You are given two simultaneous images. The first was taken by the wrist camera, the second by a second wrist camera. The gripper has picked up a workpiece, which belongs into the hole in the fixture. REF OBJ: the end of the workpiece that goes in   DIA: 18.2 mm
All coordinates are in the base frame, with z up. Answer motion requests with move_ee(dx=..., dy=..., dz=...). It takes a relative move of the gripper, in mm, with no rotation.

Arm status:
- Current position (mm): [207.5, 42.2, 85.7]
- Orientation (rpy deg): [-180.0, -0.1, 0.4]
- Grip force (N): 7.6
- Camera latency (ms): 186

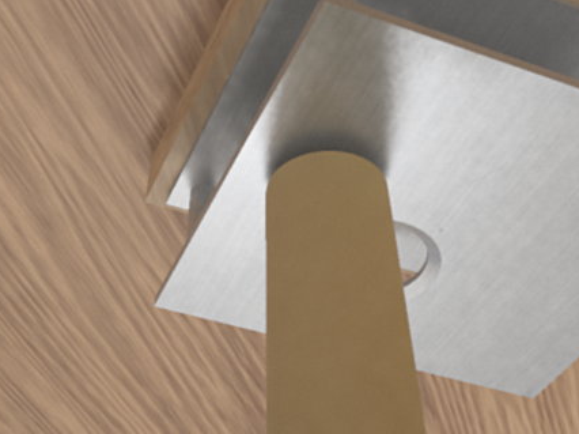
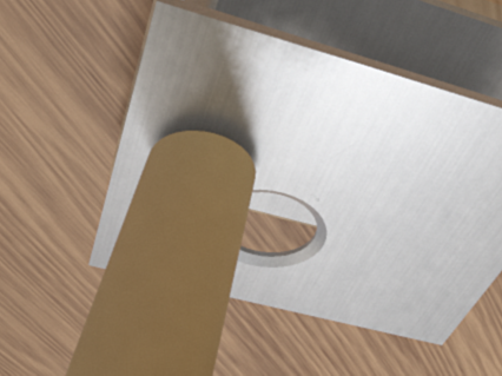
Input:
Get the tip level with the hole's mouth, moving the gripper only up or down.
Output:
move_ee(dx=0.0, dy=0.0, dz=-2.3)
